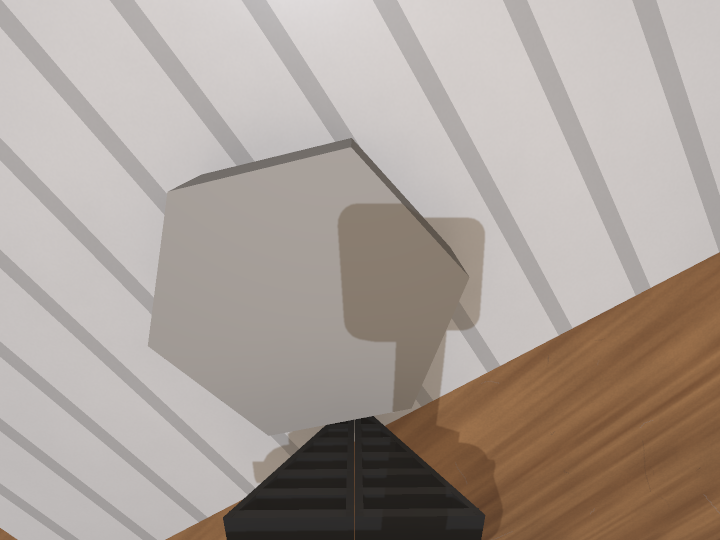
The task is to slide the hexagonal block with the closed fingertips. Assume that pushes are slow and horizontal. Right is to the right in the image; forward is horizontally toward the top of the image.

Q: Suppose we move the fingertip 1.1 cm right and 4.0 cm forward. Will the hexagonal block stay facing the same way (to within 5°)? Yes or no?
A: No

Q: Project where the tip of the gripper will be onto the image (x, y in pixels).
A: (388, 323)

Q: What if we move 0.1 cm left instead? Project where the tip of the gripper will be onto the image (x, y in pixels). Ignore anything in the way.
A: (352, 427)
